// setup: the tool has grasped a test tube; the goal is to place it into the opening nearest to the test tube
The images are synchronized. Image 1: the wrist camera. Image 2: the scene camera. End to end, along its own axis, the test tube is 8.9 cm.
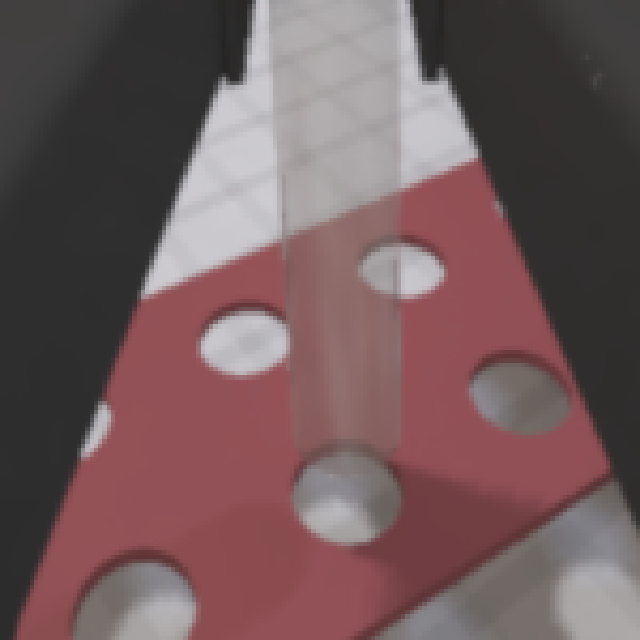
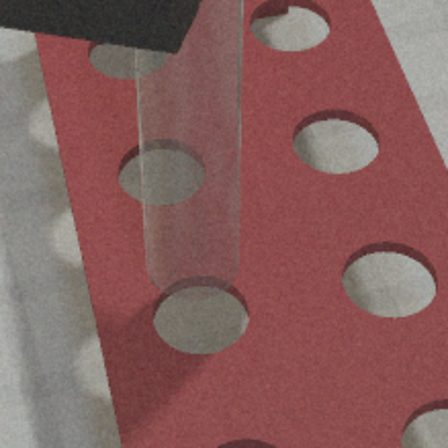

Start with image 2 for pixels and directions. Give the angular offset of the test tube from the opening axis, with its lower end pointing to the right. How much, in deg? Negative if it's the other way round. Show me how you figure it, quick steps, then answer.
Lower end at (192, 266)
30 mm back along its center line: (189, 121)
If it were straight, that would be at (187, 122)
The difference has a component of 2.7 px to the right
At about 7.71 px/mm, that's 2.7 / 7.71 = 0.4 mm
Its top leans asin(0.4 / 30) = 1° that way, so its lower end points to the left
Answer: -1
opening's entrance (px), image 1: (347, 488)
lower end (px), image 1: (346, 433)
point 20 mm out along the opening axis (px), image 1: (344, 371)
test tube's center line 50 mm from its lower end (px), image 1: (335, 84)
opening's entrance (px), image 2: (200, 314)
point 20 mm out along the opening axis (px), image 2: (198, 227)
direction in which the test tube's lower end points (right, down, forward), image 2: [0.02, 0.72, 0.69]
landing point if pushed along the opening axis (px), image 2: (194, 312)
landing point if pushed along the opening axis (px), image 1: (347, 496)
